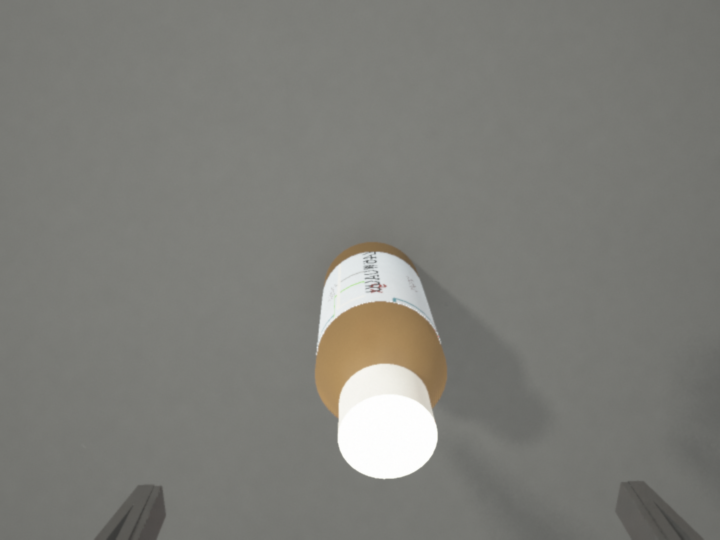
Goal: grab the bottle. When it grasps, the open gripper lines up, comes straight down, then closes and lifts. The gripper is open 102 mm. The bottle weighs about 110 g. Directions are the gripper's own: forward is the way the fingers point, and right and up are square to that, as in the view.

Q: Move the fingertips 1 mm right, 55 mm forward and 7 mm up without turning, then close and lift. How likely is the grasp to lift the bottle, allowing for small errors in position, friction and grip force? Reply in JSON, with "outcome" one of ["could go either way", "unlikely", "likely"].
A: {"outcome": "unlikely"}

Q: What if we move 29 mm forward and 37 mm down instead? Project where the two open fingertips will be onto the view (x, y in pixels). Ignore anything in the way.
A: (207, 533) and (554, 530)
